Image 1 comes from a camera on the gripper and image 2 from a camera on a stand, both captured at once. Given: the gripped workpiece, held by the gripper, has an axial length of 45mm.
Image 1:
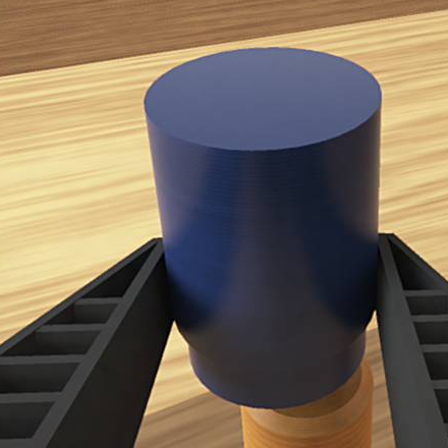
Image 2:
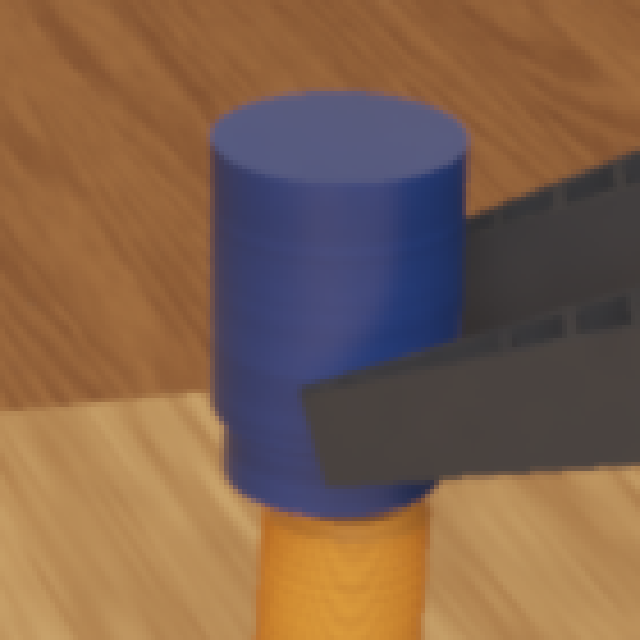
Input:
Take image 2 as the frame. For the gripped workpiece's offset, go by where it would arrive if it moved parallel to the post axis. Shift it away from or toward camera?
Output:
Away

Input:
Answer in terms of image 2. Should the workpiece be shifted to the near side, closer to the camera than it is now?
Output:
No

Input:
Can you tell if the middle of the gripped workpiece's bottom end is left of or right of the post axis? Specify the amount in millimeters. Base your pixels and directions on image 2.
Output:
2 mm left

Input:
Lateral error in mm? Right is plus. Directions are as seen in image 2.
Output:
-2 mm

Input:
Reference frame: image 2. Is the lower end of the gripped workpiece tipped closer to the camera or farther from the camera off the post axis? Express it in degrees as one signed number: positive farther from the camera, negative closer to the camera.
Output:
0
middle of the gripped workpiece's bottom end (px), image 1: x=278, y=342
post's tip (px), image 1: x=306, y=373
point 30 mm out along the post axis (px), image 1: x=303, y=229
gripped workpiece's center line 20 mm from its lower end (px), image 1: x=273, y=244
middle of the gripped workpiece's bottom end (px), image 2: x=333, y=469
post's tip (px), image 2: x=346, y=492
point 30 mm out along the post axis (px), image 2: x=359, y=279
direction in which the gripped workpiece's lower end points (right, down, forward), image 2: [0.00, 0.86, 0.50]
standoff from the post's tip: 5 mm
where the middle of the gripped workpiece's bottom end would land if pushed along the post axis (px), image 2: x=331, y=507
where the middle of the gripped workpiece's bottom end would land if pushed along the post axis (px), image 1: x=279, y=365
